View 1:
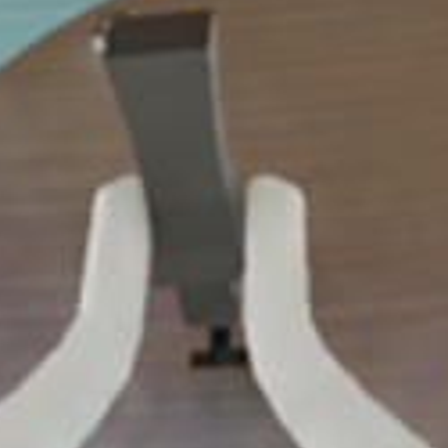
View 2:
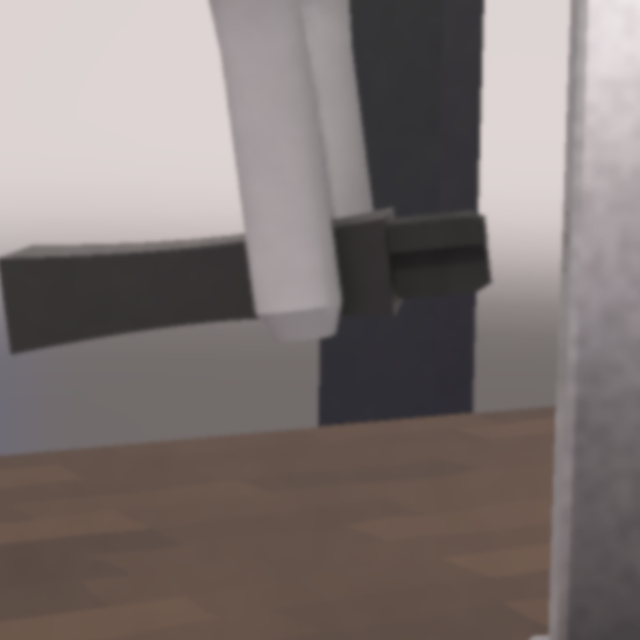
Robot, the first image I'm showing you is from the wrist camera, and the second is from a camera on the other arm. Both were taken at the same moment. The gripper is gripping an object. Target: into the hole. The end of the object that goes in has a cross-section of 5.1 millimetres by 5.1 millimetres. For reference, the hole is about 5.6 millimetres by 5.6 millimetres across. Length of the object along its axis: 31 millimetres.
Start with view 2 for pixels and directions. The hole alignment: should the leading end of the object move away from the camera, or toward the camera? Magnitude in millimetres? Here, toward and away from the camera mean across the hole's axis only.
toward, 0.2 mm
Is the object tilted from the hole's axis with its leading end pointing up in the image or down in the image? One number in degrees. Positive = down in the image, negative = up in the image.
-8
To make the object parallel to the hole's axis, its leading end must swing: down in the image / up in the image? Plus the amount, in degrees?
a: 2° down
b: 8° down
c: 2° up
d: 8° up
b
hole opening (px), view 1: [220, 344]
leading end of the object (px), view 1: [215, 311]
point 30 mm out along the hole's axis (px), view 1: [171, 115]
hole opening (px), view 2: [565, 253]
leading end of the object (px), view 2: [488, 250]
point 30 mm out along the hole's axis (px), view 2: [105, 238]
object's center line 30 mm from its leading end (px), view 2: [32, 297]
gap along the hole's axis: 5.0 mm
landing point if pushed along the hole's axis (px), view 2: [565, 253]
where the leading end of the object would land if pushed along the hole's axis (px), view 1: [222, 344]
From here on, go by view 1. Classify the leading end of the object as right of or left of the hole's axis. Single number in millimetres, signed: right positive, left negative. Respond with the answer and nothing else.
+0.2
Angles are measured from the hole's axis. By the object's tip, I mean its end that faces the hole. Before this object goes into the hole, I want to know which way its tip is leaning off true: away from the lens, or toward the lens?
Toward the lens
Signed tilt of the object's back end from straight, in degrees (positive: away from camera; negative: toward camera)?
+8°
